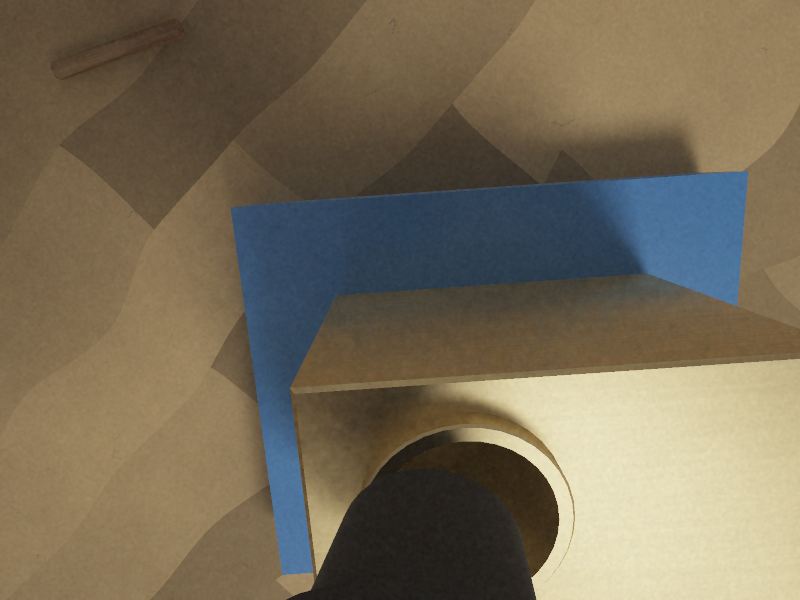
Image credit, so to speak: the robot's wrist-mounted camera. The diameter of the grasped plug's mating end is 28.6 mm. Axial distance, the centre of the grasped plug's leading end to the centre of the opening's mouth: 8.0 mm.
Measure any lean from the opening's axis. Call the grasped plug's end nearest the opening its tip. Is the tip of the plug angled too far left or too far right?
Too far right
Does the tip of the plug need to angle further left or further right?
Further left
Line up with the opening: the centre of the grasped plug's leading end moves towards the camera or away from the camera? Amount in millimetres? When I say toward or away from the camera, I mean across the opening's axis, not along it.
3 mm away
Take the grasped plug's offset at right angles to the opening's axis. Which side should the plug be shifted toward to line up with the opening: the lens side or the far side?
the far side
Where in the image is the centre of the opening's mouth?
(466, 525)
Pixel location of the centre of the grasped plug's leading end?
(429, 550)
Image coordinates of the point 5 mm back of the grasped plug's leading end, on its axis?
(427, 576)
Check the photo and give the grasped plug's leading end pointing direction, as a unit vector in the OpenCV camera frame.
[0.13, -0.25, 0.96]
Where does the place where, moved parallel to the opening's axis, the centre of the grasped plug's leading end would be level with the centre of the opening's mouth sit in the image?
(426, 514)
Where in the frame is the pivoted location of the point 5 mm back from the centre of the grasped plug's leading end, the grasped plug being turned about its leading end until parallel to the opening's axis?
(432, 576)
